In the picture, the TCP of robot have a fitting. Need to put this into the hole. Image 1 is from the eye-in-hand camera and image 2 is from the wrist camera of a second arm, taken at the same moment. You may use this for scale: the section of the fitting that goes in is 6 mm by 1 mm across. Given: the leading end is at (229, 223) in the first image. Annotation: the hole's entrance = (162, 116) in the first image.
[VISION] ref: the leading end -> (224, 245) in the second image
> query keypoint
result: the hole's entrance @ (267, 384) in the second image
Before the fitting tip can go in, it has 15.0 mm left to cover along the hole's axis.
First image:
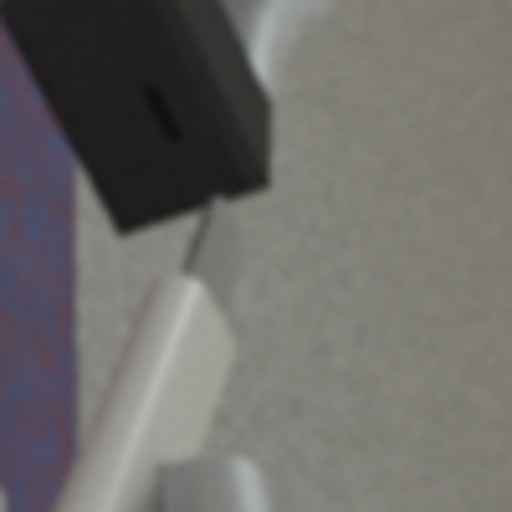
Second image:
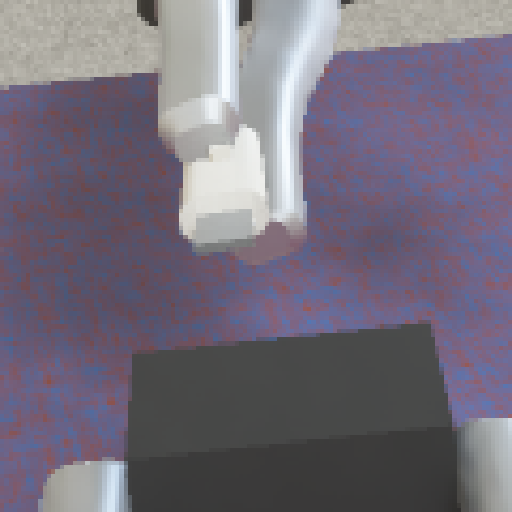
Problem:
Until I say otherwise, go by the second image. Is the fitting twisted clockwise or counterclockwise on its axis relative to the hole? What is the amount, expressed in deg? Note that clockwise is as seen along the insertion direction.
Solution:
clockwise, 2°
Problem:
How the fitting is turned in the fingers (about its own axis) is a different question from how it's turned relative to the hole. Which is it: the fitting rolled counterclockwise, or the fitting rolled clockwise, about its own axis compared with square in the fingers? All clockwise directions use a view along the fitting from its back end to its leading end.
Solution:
counterclockwise
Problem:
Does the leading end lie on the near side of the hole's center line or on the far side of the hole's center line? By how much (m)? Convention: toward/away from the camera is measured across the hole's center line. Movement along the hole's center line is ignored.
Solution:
near side, 0.0055 m
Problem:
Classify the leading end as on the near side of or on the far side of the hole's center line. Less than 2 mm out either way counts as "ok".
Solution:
near side
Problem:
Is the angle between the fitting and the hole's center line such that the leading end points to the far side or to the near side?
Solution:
near side
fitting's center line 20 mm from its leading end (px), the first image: (159, 402)
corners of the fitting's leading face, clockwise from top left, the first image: (210, 196), (221, 194), (248, 249), (238, 251)
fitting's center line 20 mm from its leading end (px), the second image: (223, 196)
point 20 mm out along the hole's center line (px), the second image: (260, 265)
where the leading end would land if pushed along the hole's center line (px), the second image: (226, 333)
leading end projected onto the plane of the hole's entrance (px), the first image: (235, 124)
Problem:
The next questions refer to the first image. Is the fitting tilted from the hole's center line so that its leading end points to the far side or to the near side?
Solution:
near side
